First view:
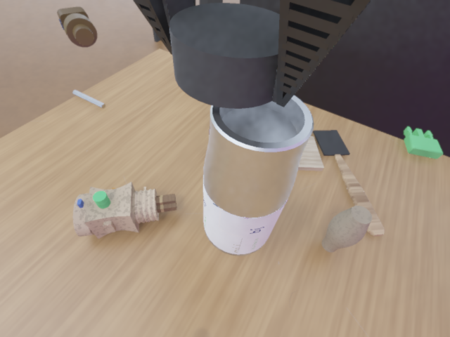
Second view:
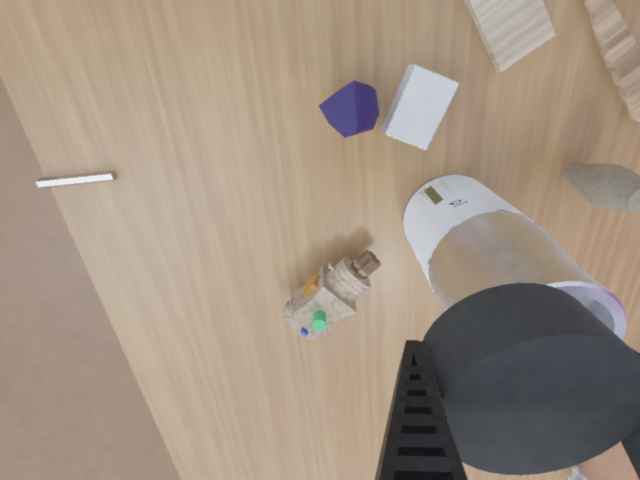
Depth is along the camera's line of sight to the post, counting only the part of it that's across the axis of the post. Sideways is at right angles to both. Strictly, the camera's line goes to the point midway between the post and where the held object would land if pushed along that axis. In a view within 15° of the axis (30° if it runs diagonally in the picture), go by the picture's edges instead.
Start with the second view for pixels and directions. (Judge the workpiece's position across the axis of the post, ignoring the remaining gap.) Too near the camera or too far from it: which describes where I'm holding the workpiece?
Too near the camera.

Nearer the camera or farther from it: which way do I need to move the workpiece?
Farther from it.

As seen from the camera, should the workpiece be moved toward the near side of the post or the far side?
far

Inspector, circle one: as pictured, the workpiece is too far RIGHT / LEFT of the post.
Left

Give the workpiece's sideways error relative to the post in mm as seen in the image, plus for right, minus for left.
-14.9 mm
